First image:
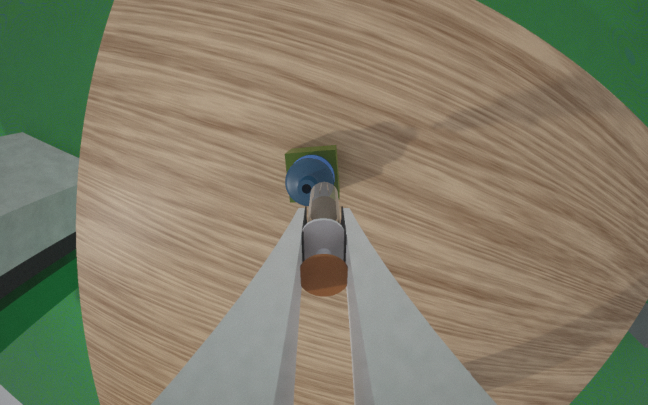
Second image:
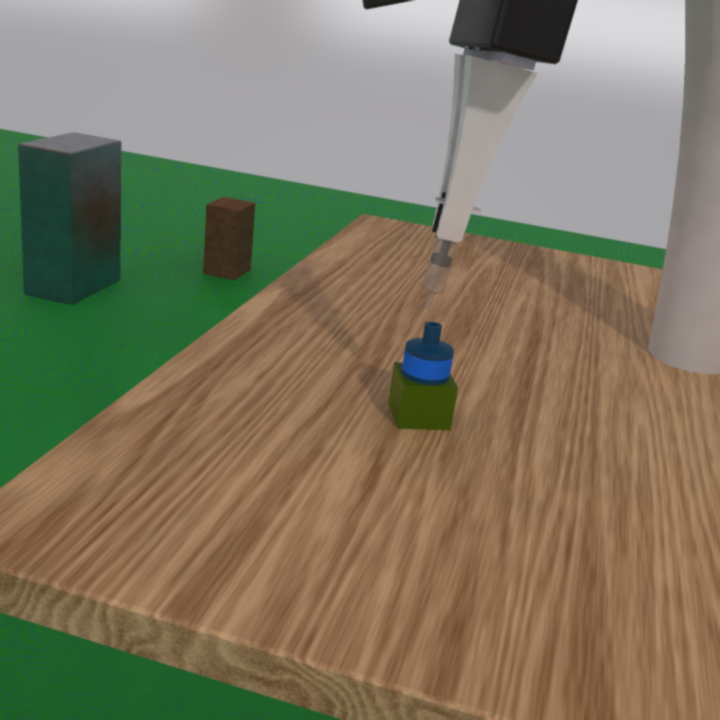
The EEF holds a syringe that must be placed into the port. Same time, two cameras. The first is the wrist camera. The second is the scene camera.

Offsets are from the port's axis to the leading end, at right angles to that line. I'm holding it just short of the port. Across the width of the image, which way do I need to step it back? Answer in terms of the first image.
To the left.

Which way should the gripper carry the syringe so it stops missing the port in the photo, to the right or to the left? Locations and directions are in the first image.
It should carry it to the left.

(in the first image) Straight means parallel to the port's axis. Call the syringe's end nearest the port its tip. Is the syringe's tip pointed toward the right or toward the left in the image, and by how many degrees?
Toward the left, 3°

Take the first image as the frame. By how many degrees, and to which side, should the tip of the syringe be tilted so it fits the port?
3° to the right

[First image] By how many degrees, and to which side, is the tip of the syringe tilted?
3° to the left

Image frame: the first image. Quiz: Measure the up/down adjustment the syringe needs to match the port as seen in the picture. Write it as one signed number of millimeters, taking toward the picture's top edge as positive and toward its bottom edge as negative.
-4.4 mm

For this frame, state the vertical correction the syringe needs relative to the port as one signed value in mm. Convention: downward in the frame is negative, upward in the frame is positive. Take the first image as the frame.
-4.4 mm

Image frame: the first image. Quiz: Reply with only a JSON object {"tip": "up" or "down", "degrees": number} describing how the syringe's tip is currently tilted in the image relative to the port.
{"tip": "up", "degrees": 8}

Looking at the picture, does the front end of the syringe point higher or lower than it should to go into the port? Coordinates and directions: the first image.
higher
